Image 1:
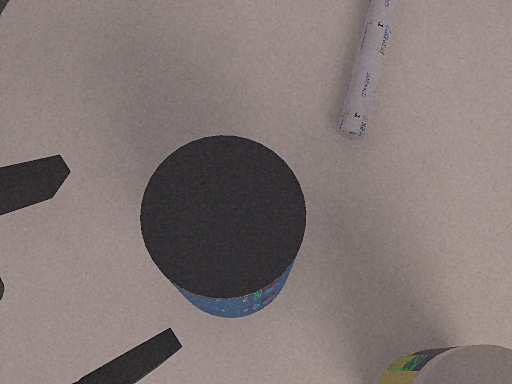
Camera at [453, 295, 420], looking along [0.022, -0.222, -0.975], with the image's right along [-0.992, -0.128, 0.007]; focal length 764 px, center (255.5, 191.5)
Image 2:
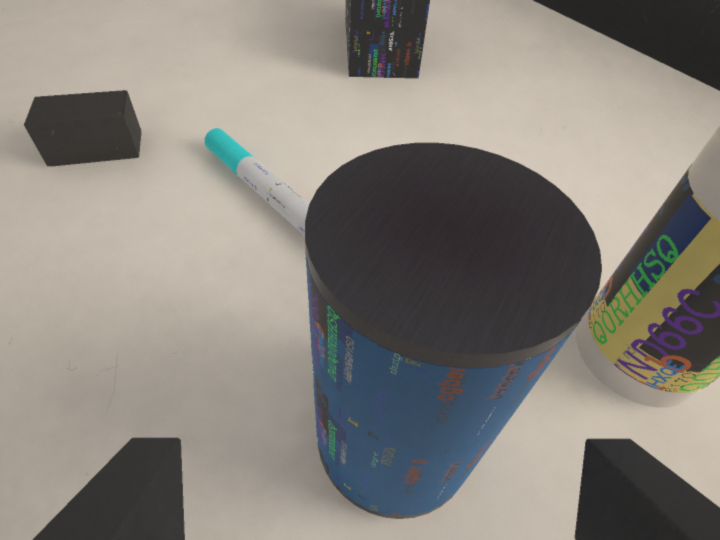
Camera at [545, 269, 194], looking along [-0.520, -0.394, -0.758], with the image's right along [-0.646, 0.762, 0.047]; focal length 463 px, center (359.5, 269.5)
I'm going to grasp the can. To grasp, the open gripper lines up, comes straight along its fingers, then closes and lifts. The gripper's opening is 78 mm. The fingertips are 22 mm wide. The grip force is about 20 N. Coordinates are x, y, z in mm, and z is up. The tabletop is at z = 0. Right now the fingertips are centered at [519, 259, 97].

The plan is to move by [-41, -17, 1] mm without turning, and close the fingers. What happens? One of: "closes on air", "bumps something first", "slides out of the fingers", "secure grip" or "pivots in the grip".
secure grip
